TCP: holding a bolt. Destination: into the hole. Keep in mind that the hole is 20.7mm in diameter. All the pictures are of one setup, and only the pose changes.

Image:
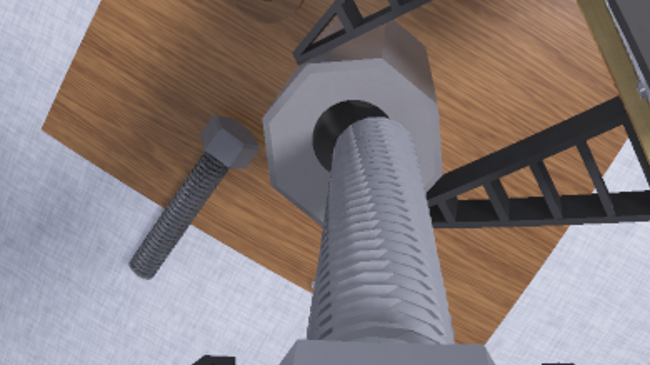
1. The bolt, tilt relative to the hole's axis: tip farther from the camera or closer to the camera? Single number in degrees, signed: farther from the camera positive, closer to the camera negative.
0

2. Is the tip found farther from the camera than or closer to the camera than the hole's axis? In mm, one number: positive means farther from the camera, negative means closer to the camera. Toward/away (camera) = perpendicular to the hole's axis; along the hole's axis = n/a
0.5

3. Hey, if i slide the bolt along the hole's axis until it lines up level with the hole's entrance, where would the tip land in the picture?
(376, 145)

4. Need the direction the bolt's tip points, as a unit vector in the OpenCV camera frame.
[-0.01, -0.17, 0.99]

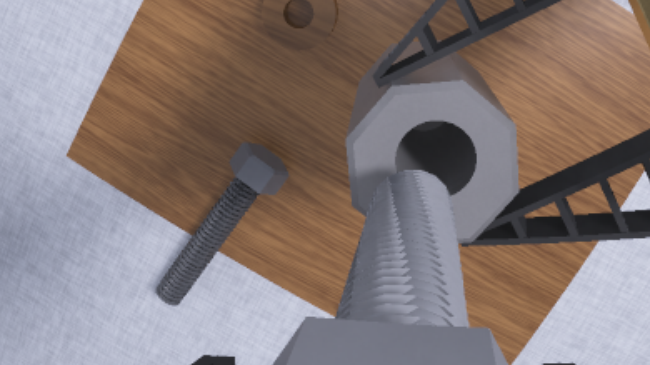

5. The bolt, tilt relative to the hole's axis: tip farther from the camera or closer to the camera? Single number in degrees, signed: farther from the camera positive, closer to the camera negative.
5

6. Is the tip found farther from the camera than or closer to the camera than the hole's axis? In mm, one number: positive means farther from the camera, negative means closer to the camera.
7.2

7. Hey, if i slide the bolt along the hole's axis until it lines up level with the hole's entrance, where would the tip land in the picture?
(410, 191)

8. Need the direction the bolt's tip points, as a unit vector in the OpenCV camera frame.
[0.07, -0.04, 1.00]

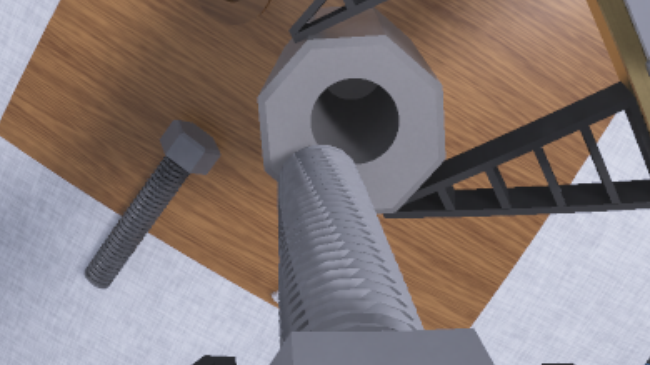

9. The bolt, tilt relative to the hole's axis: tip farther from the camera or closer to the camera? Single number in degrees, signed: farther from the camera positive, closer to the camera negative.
2

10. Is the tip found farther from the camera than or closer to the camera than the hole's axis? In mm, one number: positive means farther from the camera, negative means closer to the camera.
15.1

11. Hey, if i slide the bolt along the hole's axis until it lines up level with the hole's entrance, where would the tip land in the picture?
(319, 182)

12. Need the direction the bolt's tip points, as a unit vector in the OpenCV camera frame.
[-0.12, -0.10, 0.99]

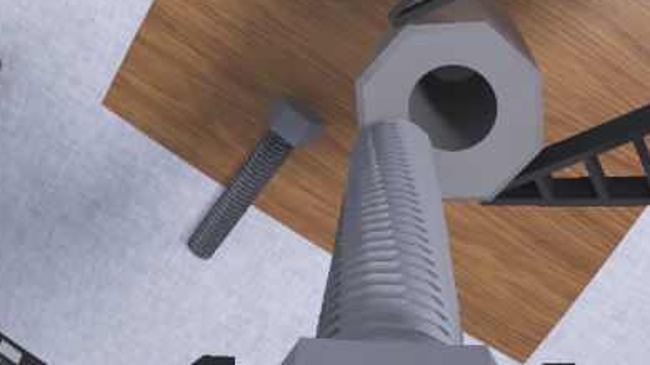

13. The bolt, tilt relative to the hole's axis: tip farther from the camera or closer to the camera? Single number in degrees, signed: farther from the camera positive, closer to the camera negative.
1

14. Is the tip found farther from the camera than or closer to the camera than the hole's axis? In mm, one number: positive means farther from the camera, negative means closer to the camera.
13.7

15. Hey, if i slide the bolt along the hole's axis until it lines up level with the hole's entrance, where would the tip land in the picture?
(393, 156)

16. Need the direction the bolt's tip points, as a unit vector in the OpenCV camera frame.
[0.03, -0.17, 0.99]
